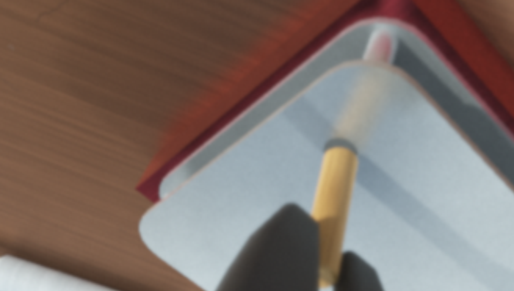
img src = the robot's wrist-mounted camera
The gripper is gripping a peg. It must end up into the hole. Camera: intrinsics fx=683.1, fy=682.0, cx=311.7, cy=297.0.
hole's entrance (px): (340, 151)
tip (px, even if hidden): (341, 159)
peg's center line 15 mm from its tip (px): (329, 216)
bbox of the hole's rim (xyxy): [323, 137, 357, 165]
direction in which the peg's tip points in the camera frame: [0.16, -0.78, 0.60]
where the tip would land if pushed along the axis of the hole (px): (342, 153)
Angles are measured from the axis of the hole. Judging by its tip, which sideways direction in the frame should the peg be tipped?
Right
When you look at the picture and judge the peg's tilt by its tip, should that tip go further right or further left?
The tip should go further right.
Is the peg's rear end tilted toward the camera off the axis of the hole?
yes
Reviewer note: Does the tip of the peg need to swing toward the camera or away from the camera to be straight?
The tip needs to swing 3° toward the camera.
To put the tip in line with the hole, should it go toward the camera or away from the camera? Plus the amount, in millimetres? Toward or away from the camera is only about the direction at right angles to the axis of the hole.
0.3 mm toward
